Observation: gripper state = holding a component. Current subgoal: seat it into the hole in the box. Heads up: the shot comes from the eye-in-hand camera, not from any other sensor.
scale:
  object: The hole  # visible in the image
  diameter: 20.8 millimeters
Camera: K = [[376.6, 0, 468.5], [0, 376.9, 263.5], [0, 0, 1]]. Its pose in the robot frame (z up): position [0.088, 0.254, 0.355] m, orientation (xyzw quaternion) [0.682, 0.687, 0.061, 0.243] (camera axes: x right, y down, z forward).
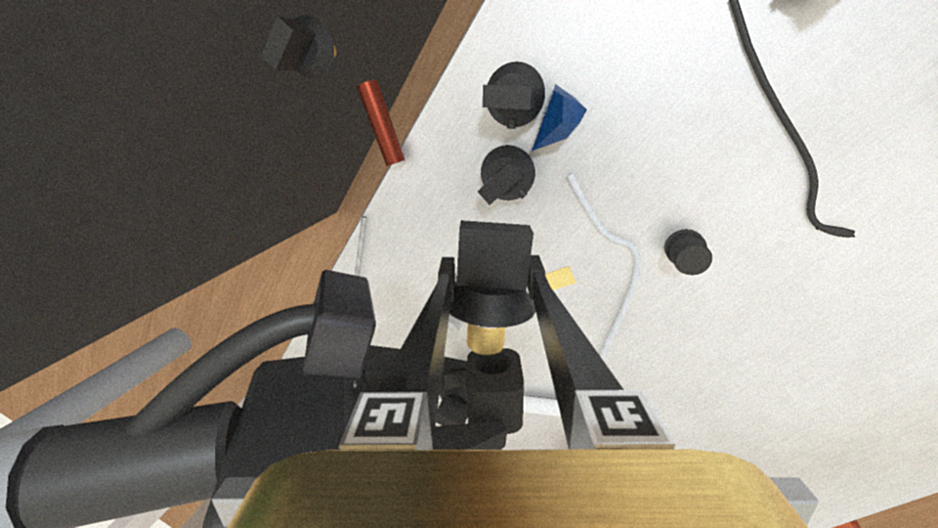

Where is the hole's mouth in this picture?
[492, 362]
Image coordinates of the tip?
[484, 344]
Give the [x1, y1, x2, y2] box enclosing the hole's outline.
[474, 351, 511, 374]
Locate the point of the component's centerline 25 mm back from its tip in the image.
[488, 303]
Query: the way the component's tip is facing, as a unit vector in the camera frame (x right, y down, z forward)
[-0.06, 0.93, 0.36]
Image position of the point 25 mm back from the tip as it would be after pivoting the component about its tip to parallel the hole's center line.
[484, 303]
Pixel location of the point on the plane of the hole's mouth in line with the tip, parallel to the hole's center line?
[485, 364]
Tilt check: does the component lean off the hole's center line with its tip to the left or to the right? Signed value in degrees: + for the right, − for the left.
-5.6
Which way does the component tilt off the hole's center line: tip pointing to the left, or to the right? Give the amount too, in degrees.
5.6° left
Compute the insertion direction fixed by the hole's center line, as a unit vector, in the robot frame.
[1.00, 0.00, 0.06]
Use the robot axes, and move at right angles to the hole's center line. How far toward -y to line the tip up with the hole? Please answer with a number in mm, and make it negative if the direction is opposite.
-3.5
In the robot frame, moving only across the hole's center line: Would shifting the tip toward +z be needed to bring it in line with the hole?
no
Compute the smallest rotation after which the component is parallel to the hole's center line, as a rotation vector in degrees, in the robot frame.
[0, 1, 5]
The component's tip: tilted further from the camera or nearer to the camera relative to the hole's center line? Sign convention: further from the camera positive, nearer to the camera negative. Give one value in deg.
-0.3
